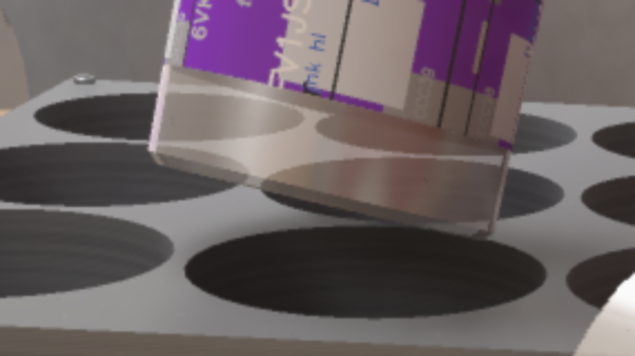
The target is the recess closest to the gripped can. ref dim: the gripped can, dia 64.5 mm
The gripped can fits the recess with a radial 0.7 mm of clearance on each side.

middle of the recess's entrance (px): (368, 268)
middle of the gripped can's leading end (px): (322, 203)
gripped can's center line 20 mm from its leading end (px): (343, 95)
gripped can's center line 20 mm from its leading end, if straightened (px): (319, 93)
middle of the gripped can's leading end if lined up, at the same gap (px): (367, 218)
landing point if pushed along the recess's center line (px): (324, 252)

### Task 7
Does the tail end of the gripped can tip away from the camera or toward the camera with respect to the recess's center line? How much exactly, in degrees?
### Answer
12.5° away

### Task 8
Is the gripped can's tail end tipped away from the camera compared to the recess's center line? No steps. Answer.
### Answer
yes

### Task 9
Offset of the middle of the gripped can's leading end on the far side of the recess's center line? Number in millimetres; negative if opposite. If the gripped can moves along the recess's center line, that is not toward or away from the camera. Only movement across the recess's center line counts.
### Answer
12

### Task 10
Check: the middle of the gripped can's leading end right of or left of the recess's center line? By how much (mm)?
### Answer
8 mm left

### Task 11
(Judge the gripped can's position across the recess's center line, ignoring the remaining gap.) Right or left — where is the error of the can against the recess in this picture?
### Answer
Left

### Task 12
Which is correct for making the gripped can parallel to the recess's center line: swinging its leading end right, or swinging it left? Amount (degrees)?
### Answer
12.6° right

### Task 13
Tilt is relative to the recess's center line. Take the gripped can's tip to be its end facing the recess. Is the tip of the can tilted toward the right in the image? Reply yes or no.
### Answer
no
